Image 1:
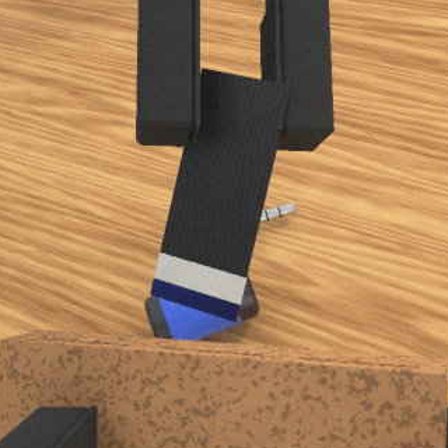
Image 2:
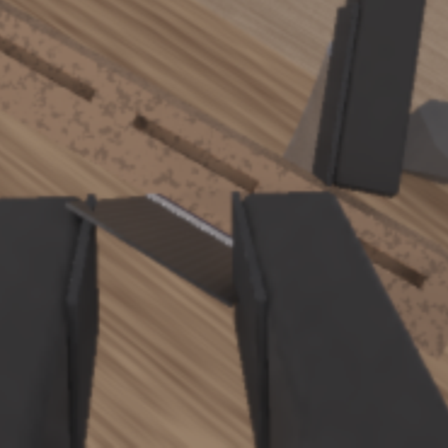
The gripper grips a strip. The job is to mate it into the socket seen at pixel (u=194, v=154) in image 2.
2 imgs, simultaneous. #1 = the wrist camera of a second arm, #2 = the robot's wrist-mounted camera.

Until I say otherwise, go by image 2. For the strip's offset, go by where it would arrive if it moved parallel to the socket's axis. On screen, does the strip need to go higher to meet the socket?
Yes
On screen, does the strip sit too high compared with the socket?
No
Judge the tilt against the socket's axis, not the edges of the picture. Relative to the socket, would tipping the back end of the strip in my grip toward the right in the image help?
Yes
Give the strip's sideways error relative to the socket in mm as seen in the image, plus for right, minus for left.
+3.2 mm
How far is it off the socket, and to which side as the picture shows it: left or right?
3.2 mm to the right
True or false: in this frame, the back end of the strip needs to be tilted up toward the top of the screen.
False
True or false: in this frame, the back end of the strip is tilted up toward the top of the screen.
True
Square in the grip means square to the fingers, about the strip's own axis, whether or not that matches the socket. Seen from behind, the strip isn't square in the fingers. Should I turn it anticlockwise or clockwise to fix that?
anticlockwise
